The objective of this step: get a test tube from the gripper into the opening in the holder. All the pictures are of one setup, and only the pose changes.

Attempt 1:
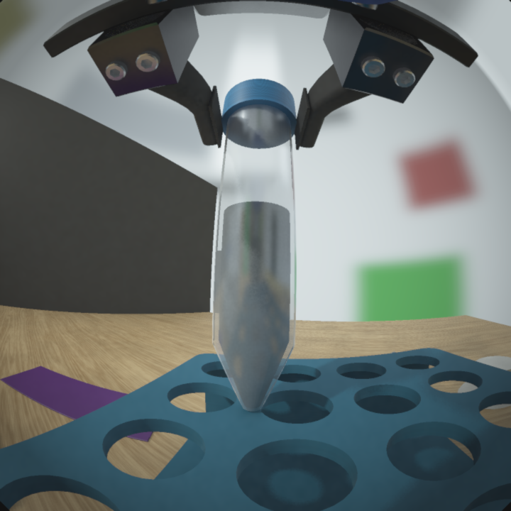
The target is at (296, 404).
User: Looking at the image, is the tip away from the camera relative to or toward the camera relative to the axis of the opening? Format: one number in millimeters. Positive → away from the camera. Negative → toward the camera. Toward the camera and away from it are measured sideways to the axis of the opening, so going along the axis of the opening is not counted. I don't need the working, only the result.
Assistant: -5
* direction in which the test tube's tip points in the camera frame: [-0.02, 0.98, -0.18]

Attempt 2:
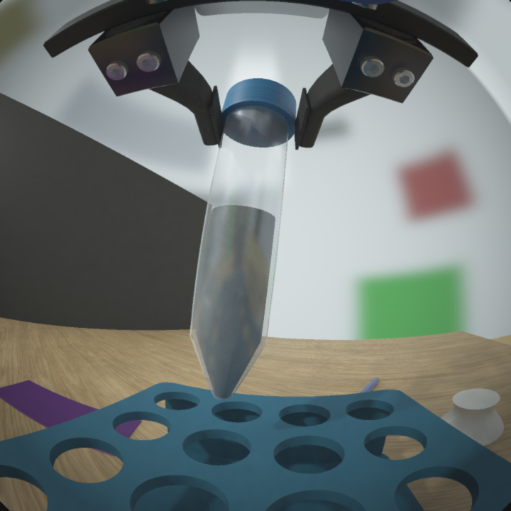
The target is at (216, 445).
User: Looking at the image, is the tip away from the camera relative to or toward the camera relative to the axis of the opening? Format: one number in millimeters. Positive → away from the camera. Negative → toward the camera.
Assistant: 0
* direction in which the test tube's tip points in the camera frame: [-0.12, 0.99, -0.12]
